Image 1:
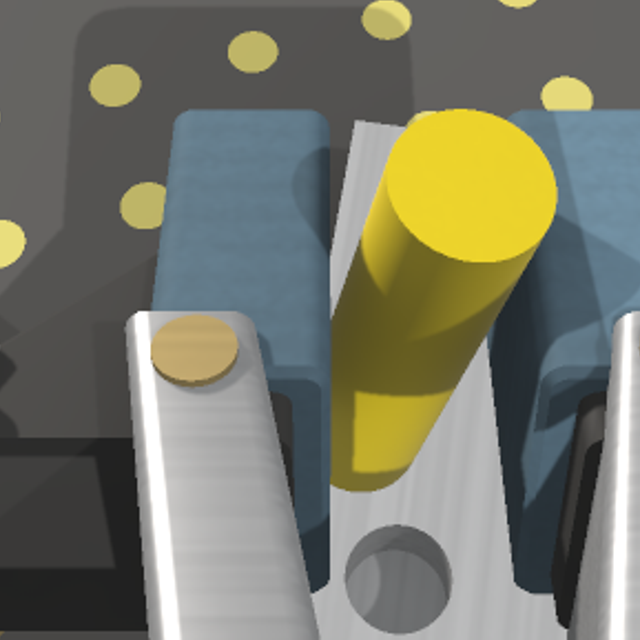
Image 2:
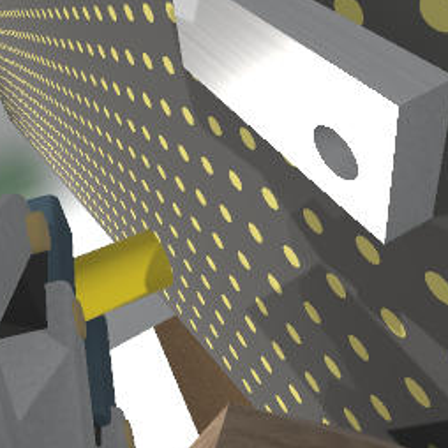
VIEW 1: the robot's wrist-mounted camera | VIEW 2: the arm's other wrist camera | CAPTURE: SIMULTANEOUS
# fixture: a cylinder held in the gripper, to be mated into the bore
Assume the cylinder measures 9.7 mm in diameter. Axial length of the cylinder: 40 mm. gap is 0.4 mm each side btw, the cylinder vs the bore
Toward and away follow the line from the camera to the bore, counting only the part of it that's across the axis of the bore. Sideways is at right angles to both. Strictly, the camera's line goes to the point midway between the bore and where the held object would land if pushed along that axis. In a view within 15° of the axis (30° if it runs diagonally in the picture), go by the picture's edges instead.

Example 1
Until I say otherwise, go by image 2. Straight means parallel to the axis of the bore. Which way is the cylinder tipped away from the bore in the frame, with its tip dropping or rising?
dropping
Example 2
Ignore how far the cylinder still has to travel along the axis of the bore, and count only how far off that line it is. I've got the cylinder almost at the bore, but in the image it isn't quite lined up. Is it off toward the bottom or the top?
bottom
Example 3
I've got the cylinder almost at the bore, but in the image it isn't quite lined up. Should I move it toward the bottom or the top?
top
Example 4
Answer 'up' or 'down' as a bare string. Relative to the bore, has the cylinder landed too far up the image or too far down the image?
down
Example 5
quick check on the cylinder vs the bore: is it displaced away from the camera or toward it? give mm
away from the camera, 5 mm
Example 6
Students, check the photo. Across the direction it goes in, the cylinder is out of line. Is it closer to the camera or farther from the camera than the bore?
Farther
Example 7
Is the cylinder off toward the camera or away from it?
away
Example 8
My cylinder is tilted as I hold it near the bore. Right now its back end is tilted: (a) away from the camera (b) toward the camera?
b
